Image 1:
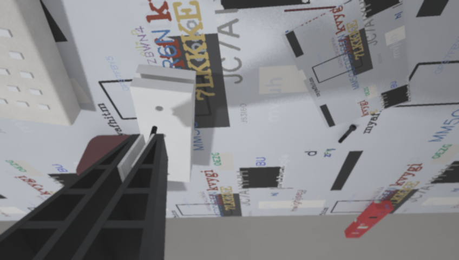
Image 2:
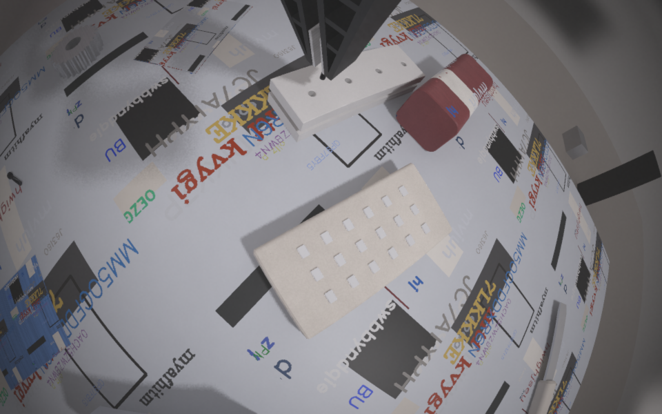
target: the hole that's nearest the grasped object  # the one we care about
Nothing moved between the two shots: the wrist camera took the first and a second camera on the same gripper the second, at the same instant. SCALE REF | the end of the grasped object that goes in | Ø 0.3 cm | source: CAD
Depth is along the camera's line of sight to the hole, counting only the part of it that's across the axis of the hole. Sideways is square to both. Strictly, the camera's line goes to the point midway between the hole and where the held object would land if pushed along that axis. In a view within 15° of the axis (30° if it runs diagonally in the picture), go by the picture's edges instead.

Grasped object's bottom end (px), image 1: [154, 127]
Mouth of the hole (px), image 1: [159, 109]
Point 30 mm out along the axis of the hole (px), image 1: [147, 152]
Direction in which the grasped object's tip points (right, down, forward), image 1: [0.01, -0.77, 0.64]
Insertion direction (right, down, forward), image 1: [0.01, -0.77, 0.64]
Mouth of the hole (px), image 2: [312, 93]
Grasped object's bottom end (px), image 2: [322, 78]
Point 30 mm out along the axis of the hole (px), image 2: [327, 51]
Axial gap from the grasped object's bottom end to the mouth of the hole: 11.3 mm
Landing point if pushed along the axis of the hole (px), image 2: [316, 92]
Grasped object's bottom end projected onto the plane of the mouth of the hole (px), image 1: [159, 112]
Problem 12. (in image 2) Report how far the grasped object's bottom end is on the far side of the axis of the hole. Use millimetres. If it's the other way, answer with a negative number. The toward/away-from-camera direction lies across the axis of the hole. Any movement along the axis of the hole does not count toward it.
1.7
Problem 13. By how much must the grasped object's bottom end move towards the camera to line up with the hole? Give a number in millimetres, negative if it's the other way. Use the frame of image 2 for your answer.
1.7
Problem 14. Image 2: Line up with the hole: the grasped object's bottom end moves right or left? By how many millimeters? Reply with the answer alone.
2.2 mm left
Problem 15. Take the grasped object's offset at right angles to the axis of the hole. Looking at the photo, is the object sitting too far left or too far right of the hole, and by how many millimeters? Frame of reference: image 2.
Too far right, 2.2 mm
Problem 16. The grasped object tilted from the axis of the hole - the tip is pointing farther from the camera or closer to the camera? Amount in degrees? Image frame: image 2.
Hard to tell from this view: somewhere between 53° closer and 7° farther. A closer look or another angle would help.
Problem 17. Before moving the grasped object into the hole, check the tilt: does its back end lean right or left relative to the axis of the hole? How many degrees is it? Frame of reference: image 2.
Hard to tell from this view: probably between 15° left and 36° right. A closer look or another angle would help.
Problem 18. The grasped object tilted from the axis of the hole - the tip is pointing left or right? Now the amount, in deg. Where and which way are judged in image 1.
Unclear from this view: probably between 15° left and 17° right. I'd look again from closer, or from another side.
